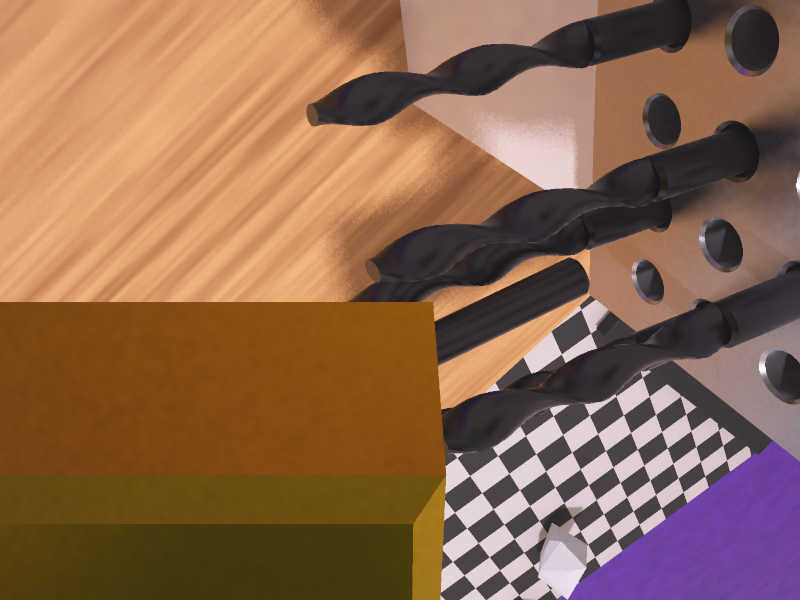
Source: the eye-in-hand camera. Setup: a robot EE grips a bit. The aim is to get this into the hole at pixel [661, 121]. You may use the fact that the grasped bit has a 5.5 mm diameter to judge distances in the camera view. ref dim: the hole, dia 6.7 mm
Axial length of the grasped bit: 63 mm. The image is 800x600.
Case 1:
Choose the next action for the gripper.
Swing the bit's rear end 6° up in the image and 8° towards the camera, pivoting on its leading end. Shift the bit 16 mm up in the image and 2 mm towards the camera. Then push it straight in.
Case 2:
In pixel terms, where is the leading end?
[580, 274]
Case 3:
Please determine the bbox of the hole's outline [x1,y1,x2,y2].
[644, 96, 678, 145]
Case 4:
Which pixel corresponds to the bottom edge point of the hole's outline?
[668, 144]
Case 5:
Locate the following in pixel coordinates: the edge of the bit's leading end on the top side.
[573, 259]
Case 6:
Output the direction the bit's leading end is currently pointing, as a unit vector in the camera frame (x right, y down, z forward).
[0.90, -0.42, 0.12]
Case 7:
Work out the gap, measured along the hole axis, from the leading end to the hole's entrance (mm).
17 mm
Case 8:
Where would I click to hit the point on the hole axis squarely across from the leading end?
[552, 154]
